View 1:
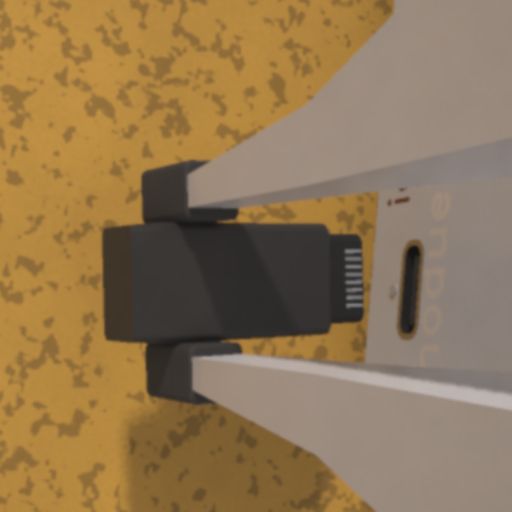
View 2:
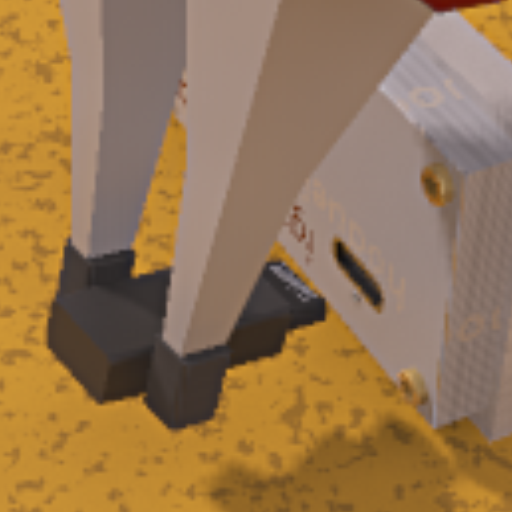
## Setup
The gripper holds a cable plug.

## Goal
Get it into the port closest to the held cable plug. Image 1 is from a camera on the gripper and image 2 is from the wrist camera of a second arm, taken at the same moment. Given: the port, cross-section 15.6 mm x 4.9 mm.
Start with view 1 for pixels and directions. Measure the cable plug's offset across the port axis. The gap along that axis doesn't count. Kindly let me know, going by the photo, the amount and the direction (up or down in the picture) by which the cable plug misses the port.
Up, 0.8 mm
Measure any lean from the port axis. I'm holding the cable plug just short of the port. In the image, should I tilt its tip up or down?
Down
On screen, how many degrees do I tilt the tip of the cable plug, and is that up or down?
6°, down
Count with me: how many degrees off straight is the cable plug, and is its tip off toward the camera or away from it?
13 degrees, away from the camera.
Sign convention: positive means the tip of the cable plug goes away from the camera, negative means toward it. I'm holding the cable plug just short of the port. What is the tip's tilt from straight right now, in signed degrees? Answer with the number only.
13
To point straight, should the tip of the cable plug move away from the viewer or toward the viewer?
toward
